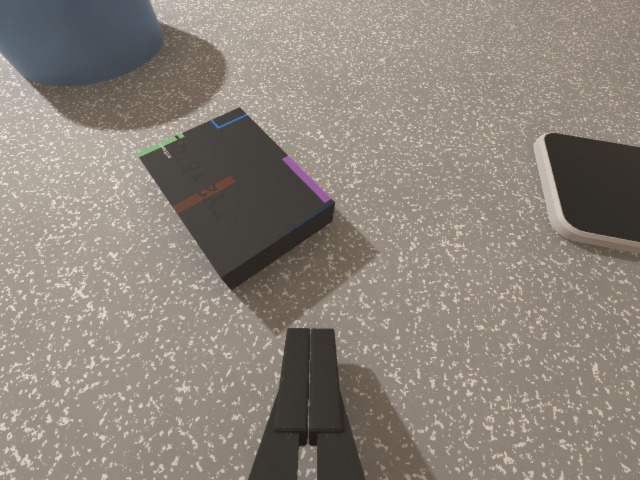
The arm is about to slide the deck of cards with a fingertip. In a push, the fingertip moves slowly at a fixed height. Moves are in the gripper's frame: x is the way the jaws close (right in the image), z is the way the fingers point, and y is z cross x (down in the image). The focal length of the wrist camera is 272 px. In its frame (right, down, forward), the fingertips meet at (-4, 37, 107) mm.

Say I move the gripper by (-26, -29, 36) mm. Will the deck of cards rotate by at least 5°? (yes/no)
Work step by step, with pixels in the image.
The push goes from (310, 334) to (258, 232).
In the image, it goes mostly up.
The center of mass is at (236, 188).
The push's line passes through the center of mass.
Pushing up, through the center of mass, slides it with almost no turn.
Answer: no
